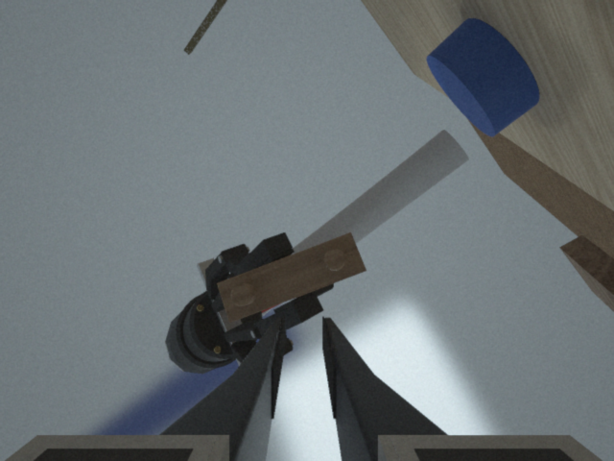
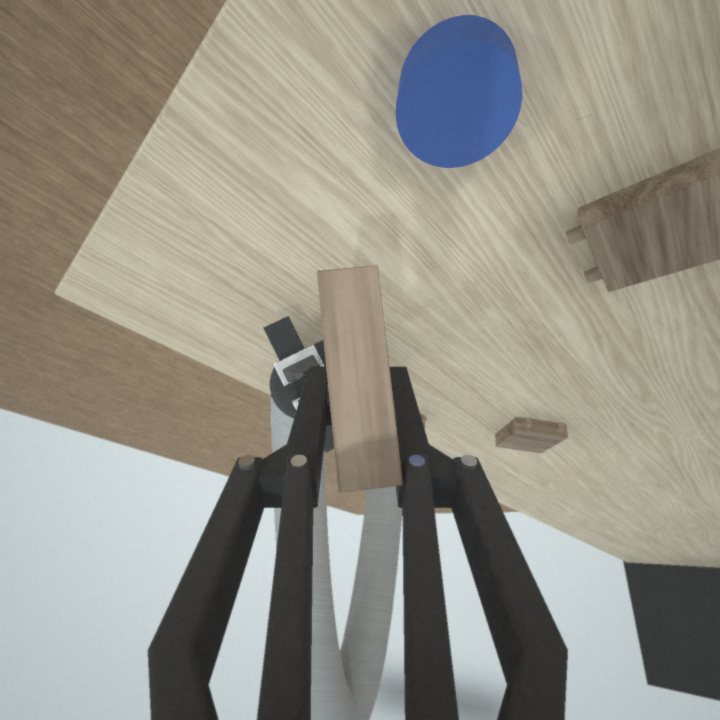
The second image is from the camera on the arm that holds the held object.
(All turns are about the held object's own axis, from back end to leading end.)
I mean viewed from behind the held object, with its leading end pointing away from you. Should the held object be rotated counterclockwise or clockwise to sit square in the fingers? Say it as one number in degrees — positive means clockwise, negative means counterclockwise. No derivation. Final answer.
6

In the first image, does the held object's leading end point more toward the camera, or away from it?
toward
